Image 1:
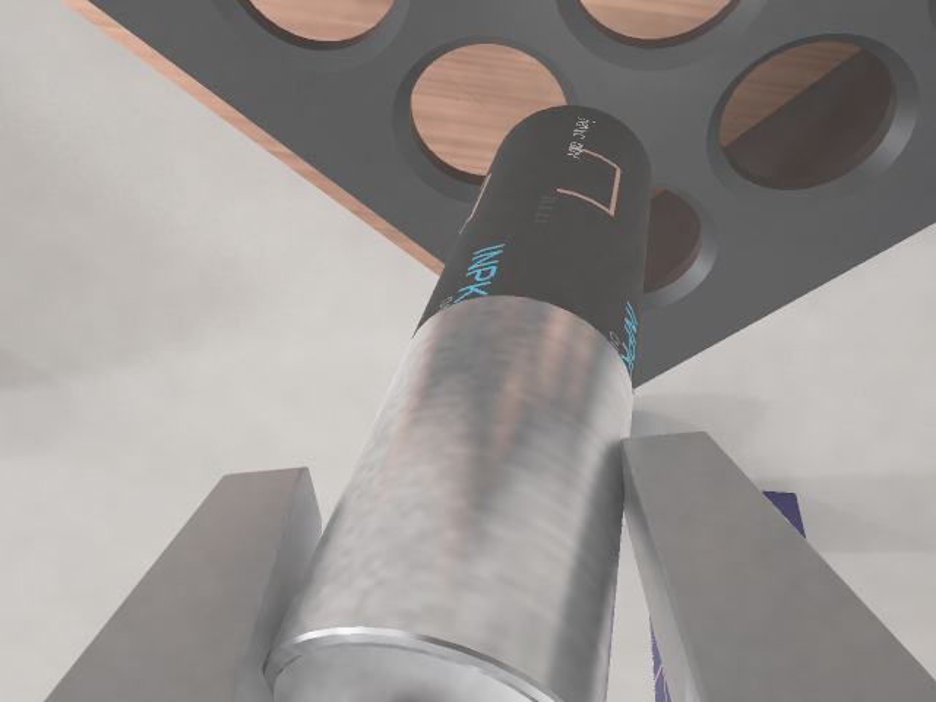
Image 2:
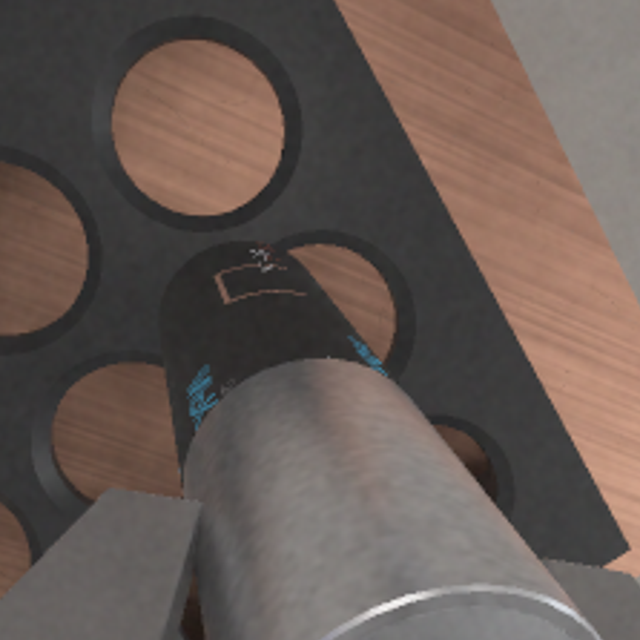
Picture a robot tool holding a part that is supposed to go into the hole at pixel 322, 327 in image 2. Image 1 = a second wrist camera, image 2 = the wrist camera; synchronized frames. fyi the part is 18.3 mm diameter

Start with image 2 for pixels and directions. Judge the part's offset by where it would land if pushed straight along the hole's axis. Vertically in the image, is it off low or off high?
High
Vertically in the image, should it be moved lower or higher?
Lower
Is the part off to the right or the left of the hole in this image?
The left
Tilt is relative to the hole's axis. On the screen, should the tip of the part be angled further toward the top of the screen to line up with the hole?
No
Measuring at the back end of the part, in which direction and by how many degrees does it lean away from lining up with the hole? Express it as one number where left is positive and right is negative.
-5°
